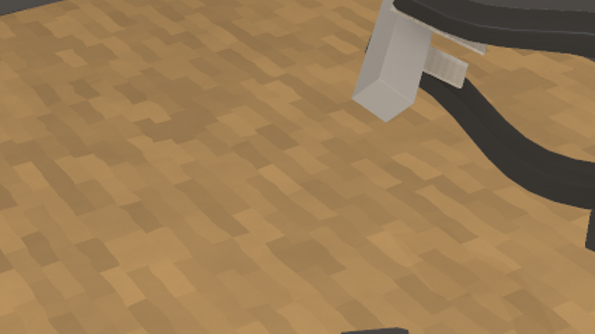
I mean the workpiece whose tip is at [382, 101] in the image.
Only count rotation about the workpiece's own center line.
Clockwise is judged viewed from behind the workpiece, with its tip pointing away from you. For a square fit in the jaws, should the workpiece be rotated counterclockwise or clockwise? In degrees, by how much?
16° clockwise
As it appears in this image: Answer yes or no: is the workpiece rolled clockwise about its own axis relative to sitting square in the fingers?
yes
